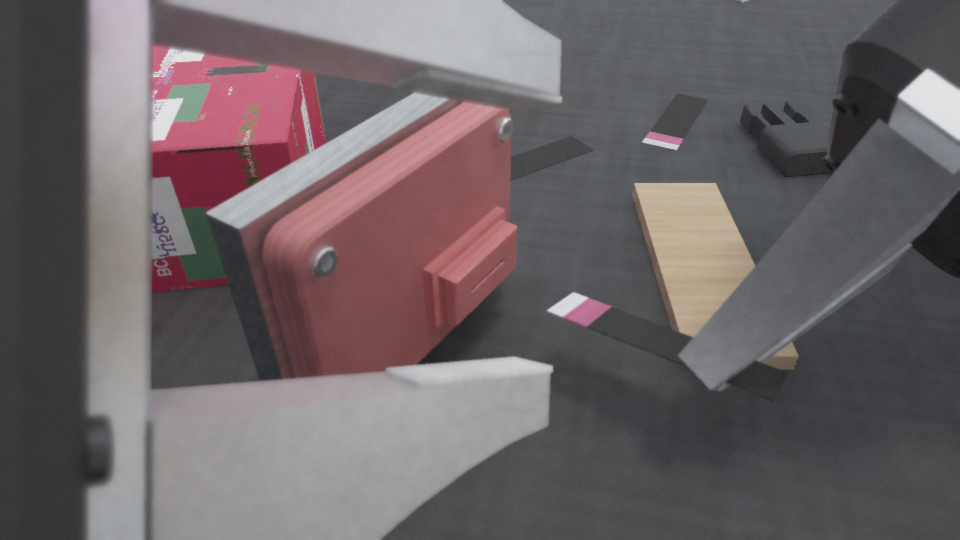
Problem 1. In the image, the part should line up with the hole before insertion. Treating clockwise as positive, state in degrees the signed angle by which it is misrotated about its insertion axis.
+17°

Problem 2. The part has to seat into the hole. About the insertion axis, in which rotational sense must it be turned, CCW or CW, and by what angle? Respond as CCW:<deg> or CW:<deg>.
CCW:17

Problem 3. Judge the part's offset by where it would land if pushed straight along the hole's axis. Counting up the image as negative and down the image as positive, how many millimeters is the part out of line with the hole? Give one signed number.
-0.6 mm

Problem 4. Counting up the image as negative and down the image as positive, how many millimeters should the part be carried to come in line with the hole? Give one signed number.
+0.6 mm

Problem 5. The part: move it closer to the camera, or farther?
Closer

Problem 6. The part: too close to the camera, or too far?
Too far

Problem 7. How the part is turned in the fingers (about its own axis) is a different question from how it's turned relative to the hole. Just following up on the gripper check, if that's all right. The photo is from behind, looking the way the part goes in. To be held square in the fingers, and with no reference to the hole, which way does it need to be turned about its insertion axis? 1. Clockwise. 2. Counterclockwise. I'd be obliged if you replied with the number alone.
1
